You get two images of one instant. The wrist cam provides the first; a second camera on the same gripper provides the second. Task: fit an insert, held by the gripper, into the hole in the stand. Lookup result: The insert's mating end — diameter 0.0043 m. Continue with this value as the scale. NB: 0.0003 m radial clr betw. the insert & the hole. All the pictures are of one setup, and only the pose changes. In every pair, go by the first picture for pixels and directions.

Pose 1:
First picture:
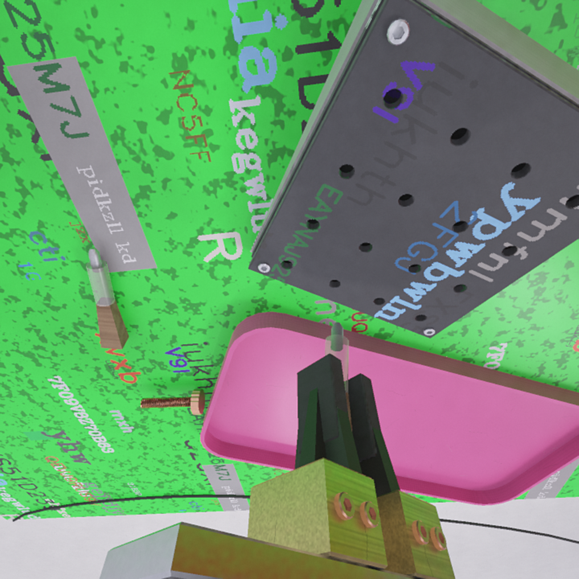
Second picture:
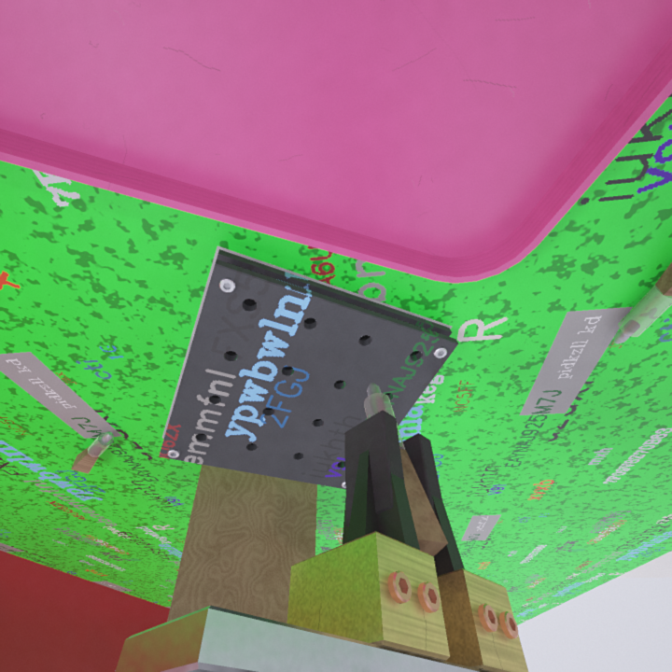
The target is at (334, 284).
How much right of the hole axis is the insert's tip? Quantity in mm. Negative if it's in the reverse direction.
2

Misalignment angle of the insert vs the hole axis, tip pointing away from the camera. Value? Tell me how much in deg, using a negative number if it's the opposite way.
0.7

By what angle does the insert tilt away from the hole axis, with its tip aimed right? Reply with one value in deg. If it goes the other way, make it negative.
0.3

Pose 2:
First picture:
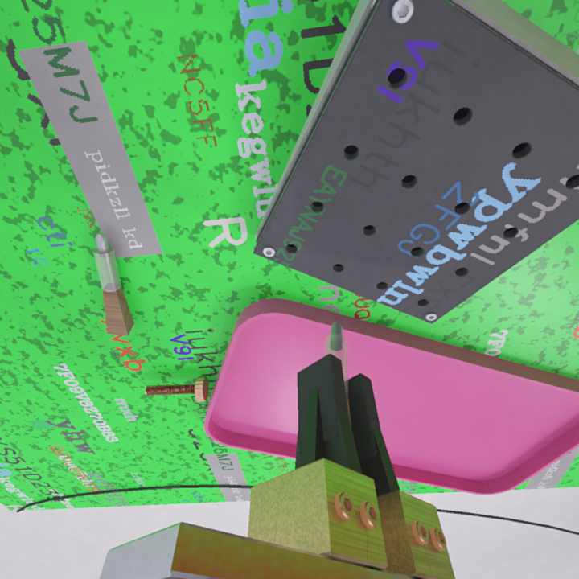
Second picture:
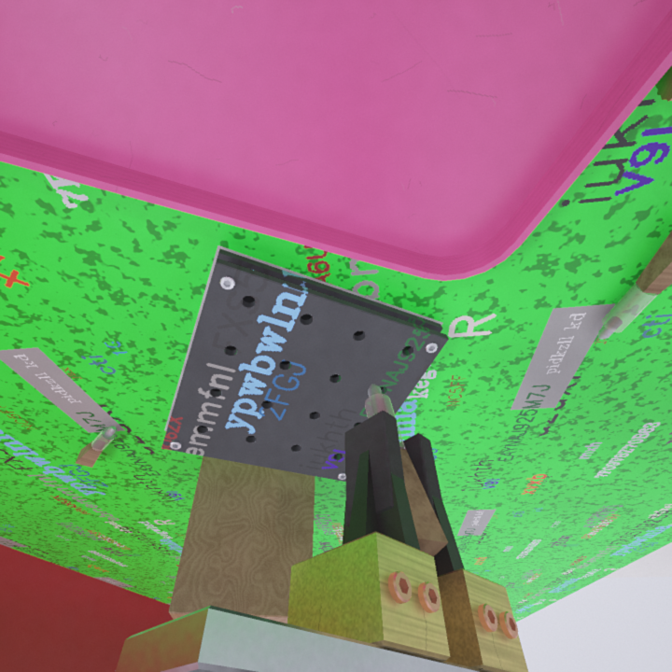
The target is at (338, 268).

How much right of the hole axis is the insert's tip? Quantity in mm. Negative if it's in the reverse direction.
0

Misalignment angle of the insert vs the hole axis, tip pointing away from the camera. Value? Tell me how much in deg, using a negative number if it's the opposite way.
0.0

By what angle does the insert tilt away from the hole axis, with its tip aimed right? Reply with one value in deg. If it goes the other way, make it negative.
0.0

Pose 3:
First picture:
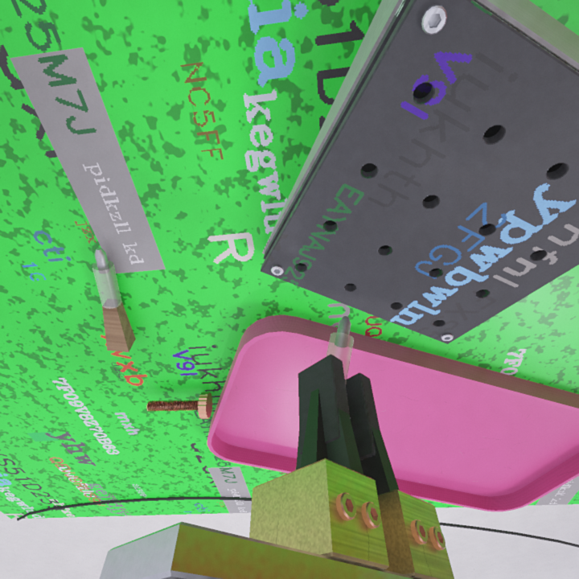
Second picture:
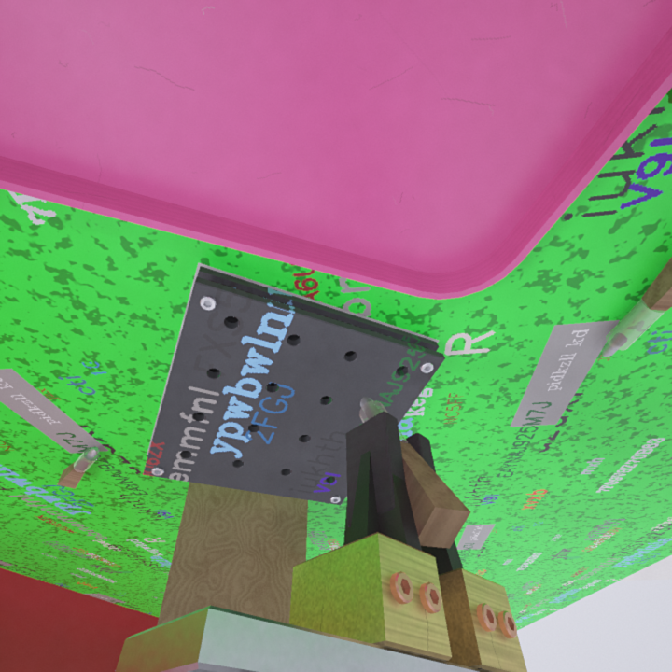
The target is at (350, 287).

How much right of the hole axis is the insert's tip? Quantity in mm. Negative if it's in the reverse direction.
-1

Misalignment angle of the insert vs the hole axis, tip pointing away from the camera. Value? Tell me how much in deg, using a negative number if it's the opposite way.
-11.4

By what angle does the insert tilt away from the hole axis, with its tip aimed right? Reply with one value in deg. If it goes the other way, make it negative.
8.8

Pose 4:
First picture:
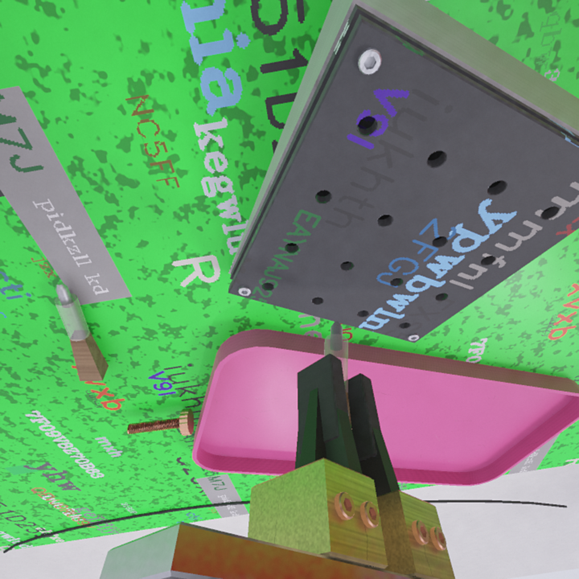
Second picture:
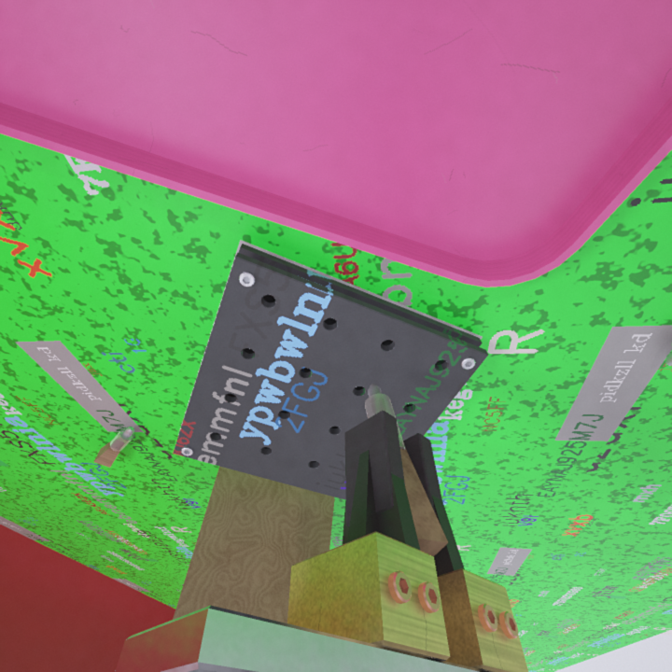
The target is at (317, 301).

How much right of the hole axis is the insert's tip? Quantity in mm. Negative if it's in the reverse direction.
7

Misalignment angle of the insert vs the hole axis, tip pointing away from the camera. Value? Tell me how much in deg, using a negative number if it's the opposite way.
3.0

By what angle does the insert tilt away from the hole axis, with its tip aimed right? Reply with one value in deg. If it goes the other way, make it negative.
5.4
